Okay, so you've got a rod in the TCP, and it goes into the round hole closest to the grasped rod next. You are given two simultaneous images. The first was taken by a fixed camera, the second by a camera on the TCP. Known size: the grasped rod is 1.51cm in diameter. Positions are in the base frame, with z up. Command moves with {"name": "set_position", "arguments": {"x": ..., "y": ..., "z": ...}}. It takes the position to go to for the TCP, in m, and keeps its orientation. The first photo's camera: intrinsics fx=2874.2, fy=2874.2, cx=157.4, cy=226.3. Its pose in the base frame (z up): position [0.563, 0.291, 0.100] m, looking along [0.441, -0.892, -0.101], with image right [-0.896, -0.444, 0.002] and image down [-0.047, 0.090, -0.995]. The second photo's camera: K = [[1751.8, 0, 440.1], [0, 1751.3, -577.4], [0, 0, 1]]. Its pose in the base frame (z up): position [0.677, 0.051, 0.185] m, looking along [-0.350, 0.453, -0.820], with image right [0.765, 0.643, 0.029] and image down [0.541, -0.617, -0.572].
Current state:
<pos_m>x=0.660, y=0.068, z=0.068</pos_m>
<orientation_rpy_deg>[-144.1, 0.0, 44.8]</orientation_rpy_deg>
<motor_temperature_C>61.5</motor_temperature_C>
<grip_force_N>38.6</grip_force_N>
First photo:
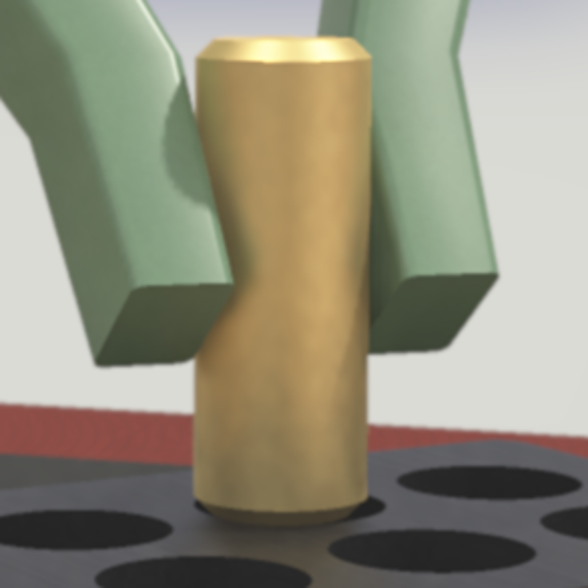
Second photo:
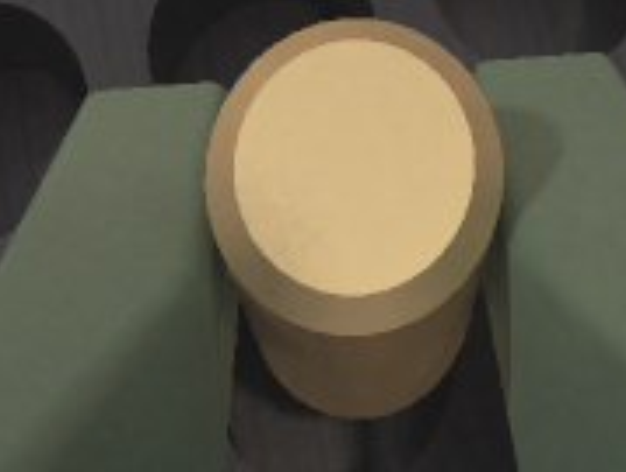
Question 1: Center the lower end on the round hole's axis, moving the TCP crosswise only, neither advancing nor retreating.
{"name": "set_position", "arguments": {"x": 0.661, "y": 0.064, "z": 0.068}}
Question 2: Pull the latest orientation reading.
[-144.1, 0.0, 44.8]
